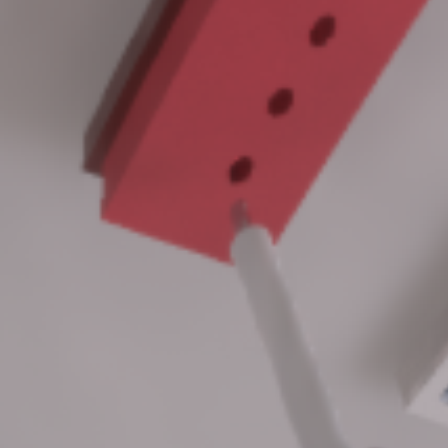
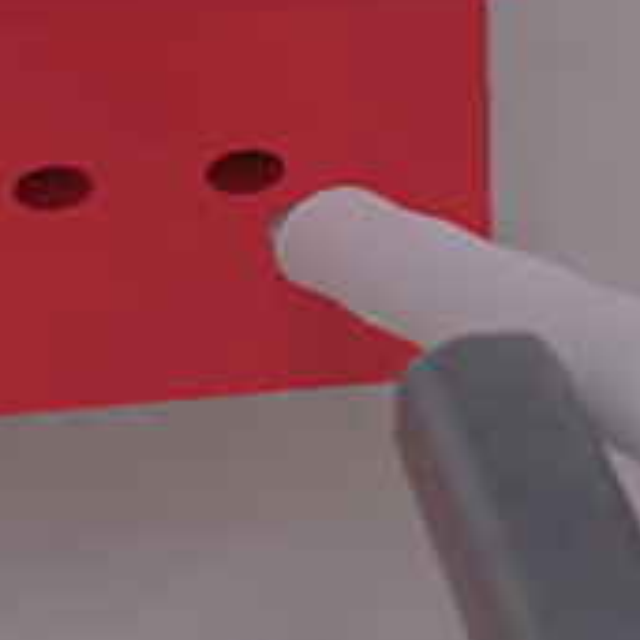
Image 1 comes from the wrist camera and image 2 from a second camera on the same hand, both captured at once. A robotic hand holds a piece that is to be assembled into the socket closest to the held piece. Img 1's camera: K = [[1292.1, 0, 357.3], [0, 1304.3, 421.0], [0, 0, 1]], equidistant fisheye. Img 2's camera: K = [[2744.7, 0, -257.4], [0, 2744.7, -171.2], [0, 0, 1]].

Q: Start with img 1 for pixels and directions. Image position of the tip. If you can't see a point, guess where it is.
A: [237, 210]

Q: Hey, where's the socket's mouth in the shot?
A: [240, 171]

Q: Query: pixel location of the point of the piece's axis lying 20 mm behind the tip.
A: [279, 325]

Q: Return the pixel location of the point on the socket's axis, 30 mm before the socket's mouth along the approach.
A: [259, 317]

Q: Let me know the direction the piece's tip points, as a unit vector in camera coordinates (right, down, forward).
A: [-0.31, -0.77, 0.56]

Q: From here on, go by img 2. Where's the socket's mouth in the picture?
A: [246, 173]

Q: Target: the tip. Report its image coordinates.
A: [300, 222]

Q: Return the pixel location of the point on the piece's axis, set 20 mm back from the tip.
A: [416, 275]

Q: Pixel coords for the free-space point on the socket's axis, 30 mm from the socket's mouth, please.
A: [384, 389]

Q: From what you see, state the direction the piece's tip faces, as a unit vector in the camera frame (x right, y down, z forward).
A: [-0.08, 0.01, 1.00]

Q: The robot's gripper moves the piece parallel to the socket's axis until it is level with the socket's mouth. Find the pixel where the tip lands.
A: [270, 176]

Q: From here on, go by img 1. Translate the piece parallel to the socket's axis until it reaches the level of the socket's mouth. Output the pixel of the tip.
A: [233, 178]

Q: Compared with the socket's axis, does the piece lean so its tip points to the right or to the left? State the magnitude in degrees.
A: 9° left

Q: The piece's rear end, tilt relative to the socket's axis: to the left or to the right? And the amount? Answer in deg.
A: 9° right

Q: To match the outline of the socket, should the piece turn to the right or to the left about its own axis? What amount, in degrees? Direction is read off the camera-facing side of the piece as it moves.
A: 17° right

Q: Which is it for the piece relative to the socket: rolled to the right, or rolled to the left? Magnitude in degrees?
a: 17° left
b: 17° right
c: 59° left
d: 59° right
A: a

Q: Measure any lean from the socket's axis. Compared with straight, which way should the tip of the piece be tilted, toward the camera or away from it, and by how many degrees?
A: Away from the camera, 10°

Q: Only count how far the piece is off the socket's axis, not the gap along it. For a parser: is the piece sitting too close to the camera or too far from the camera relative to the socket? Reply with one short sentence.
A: It is too far from the camera.

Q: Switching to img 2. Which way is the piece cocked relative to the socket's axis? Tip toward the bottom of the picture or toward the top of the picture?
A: Down
